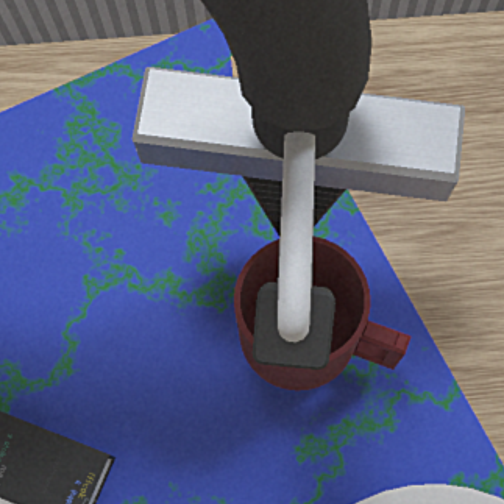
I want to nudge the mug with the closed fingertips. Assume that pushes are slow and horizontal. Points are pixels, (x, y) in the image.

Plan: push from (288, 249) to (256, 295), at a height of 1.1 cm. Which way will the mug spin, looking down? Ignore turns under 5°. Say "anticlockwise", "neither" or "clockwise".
anticlockwise
